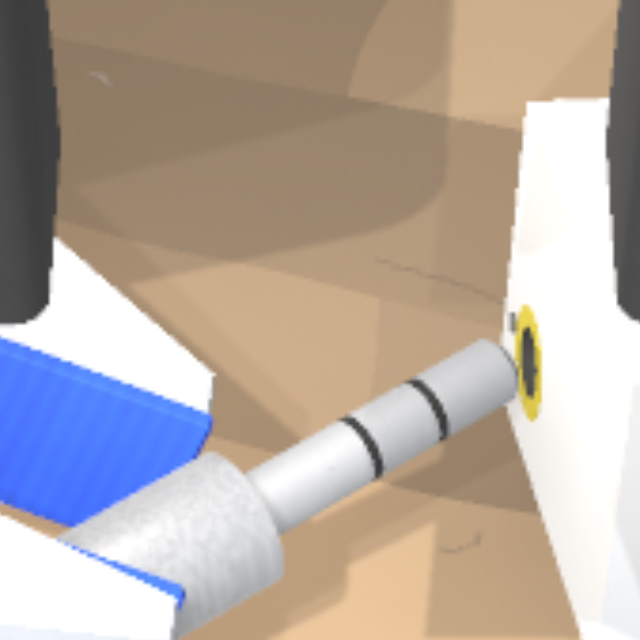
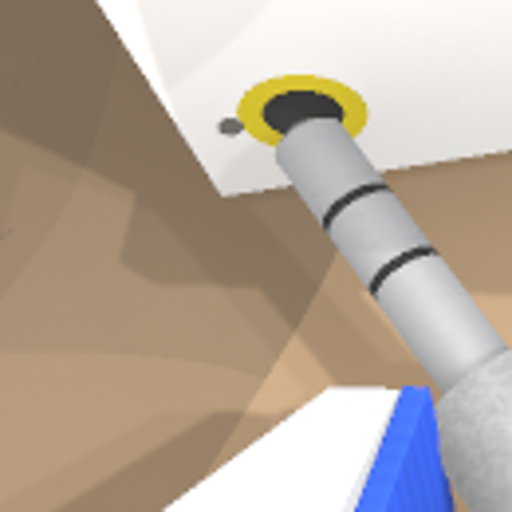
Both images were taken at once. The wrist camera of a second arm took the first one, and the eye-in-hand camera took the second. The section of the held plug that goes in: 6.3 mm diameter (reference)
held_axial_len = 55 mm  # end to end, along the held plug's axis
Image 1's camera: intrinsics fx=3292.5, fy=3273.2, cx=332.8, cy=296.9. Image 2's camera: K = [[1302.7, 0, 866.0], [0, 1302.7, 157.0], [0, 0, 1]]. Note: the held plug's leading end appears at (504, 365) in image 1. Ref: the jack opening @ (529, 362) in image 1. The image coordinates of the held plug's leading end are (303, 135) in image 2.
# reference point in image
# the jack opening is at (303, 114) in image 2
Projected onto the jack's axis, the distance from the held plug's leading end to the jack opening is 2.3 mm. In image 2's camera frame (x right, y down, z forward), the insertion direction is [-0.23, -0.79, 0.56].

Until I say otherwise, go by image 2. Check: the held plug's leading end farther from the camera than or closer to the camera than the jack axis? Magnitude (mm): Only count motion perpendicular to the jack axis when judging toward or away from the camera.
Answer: 0.1 mm farther

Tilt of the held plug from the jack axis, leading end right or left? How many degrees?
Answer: 29° left

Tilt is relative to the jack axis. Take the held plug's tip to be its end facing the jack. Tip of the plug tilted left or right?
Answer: Left
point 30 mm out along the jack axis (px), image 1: (206, 380)
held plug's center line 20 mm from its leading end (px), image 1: (331, 465)
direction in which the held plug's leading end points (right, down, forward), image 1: [0.80, -0.44, 0.41]
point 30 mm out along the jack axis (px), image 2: (298, 414)
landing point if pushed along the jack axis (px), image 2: (304, 114)
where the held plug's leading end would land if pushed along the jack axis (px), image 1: (528, 363)
